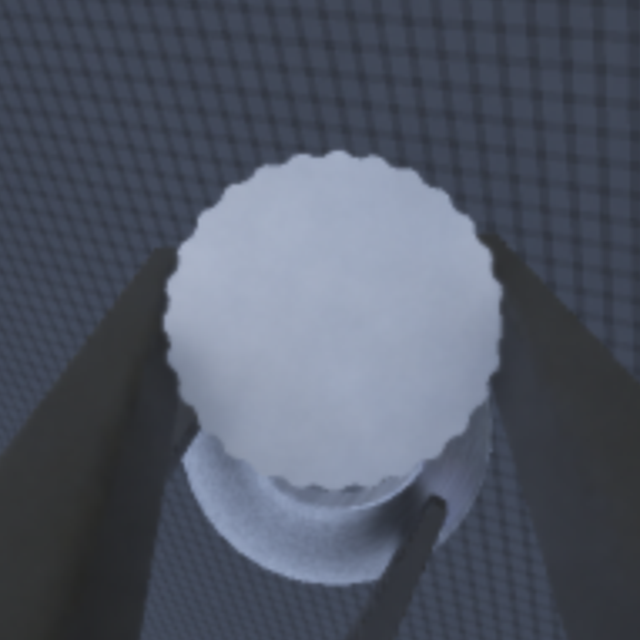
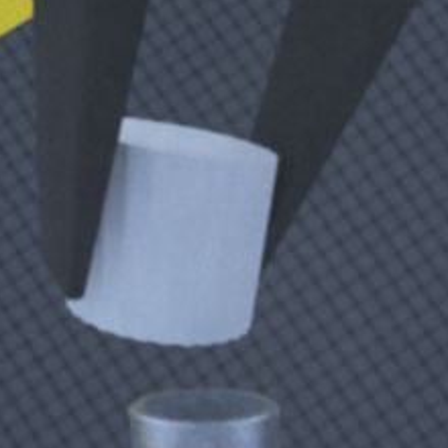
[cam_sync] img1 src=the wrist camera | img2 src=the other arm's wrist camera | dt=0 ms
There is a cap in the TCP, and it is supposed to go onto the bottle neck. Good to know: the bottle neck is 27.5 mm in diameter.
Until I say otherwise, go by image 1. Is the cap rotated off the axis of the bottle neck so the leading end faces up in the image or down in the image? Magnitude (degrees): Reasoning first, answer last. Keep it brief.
Leading end at x=328, y=304
20 mm back along its center line: x=333, y=318
If it were straight, that would be at x=329, y=272
The difference has a component of 44.4 px down in the image
At about 9.28 px/mm, that's 44.4 / 9.28 = 4.8 mm
Its rear end leans asin(4.8 / 20) = 14° that way, so its leading end points up in the image
Answer: Up, 14 deg
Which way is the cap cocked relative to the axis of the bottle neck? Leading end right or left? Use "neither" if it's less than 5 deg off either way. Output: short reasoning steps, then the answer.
Leading end at x=328, y=304
20 mm back along its center line: x=333, y=318
If it were straight, that would be at x=329, y=272
The difference has a component of 4.7 px right
At about 9.4 px/mm, that's 4.7 / 9.4 = 0.5 mm
Its rear end leans asin(0.5 / 20) = 1° that way, so its leading end points left
Answer: neither
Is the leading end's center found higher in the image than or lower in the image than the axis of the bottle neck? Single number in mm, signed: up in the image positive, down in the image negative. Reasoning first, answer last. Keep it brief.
Leading end at x=328, y=304, bottle neck at x=340, y=410
Gap along the axis ≈ 15.3 mm
Pushed straight on, it lands at x=328, y=322
Its miss has a component of 87.5 px up in the image
Scale that way ≈ 7.27 px/mm
Offset = 87.5 / 7.27 = 12.0 mm
Answer: 12.0
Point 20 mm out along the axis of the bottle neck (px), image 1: x=342, y=397
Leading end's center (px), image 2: x=160, y=310
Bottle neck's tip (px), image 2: x=204, y=403
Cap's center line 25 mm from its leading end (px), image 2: x=173, y=157
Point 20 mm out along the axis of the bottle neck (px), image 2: x=201, y=287
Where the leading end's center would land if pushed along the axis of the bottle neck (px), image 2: x=164, y=392
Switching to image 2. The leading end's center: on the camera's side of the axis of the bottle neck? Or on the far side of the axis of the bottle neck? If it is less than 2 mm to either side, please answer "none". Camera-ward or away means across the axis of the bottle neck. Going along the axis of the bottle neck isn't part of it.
Far side
